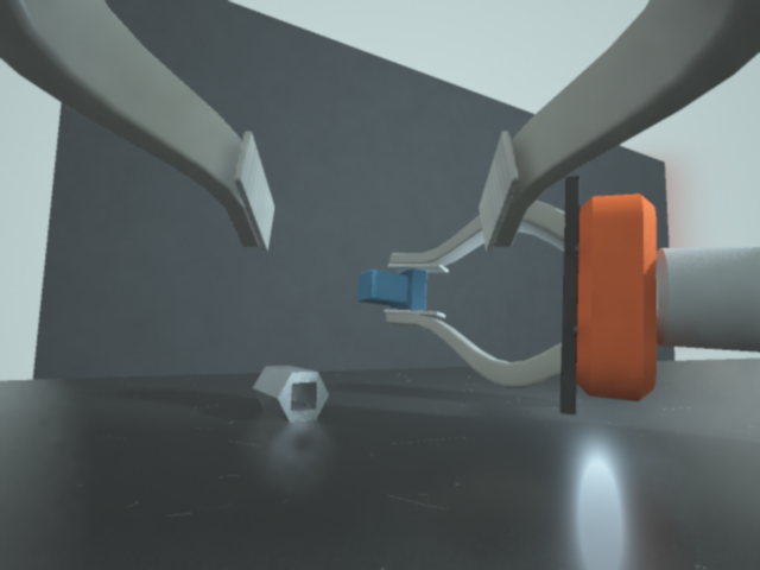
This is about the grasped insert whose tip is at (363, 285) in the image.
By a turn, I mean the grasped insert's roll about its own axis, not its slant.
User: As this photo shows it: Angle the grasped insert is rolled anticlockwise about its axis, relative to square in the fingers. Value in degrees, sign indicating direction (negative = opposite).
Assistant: +3
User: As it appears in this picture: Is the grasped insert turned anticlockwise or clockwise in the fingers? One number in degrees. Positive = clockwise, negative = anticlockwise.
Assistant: -3
